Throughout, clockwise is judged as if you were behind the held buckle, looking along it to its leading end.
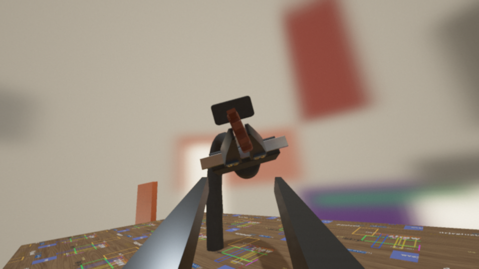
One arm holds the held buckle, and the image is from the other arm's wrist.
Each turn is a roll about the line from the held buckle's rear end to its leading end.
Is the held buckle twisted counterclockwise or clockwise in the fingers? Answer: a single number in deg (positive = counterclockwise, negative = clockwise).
-8.1
